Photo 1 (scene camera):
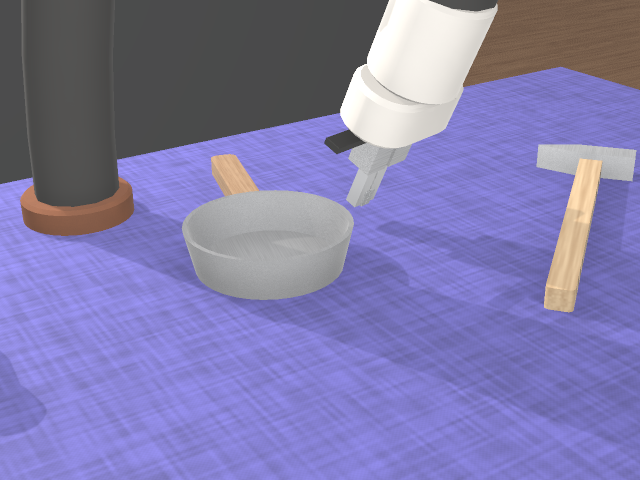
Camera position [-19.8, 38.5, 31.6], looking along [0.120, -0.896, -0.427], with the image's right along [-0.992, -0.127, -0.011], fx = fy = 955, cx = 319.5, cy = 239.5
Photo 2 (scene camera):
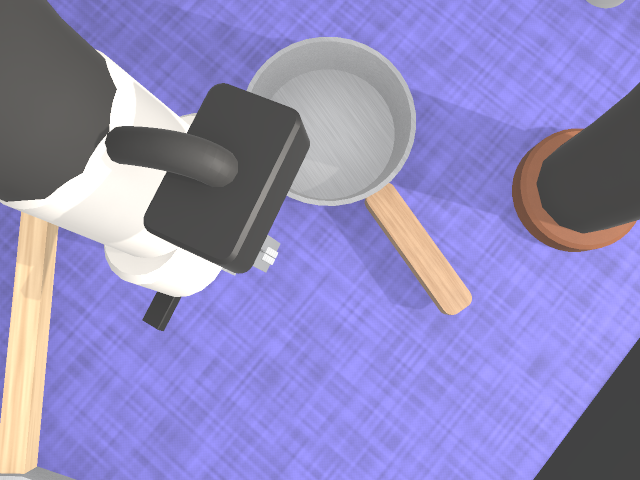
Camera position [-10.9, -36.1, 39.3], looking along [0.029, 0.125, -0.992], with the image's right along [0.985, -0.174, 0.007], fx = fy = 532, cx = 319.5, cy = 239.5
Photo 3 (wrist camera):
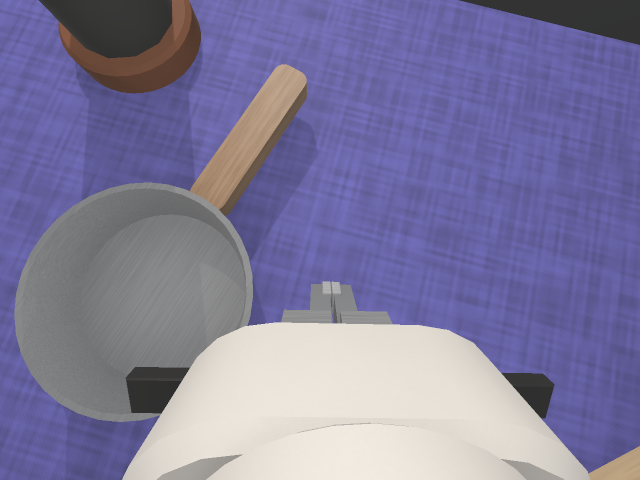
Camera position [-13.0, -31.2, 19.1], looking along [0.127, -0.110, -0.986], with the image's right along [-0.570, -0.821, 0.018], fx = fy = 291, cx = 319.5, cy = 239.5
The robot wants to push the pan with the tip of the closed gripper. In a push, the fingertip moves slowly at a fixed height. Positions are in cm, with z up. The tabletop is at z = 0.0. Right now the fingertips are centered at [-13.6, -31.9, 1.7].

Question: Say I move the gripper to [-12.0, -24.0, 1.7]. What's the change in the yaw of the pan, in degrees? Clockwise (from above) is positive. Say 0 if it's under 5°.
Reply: 30

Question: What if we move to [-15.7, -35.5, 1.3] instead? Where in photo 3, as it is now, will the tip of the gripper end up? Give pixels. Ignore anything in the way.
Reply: [398, 285]

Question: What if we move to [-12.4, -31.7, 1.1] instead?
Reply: [316, 276]
